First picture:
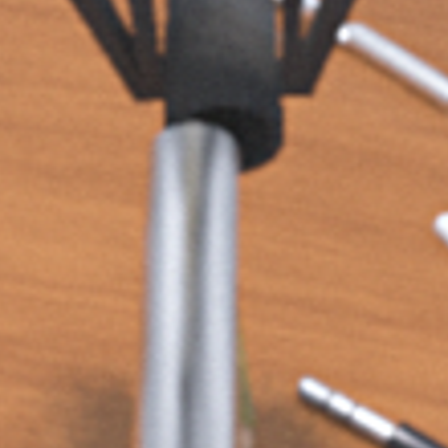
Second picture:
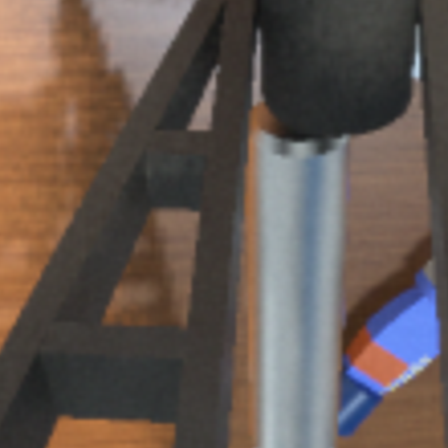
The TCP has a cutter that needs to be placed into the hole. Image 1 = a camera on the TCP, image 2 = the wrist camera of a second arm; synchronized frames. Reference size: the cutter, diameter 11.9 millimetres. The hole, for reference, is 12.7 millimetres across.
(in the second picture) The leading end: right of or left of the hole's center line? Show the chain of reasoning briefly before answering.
Leading end at [298, 115], hole at [337, 93]
Gap along the axis ≈ 2.4 mm
Pushed straight in, it lands at [298, 97]
Its miss has a component of 39.1 px left
Scale that way ≈ 9.26 px/mm
Offset = 39.1 / 9.26 = 4.2 mm
Answer: left
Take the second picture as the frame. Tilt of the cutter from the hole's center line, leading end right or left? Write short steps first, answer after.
Leading end at [298, 115]
50 mm back along its center line: [294, 413]
If it were straight, that would be at [305, 410]
The difference has a component of 10.7 px left
At about 7.4 px/mm, that's 10.7 / 7.4 = 1.4 mm
Its tail end leans asin(1.4 / 50) = 2° that way, so its leading end points right
Answer: right
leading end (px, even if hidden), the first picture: [193, 149]
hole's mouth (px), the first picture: [224, 139]
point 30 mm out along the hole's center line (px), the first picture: [230, 311]
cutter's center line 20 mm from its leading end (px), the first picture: [190, 259]
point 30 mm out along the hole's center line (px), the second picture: [336, 290]
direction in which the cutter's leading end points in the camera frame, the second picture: [0.05, -0.86, -0.50]
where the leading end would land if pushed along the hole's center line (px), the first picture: [192, 137]
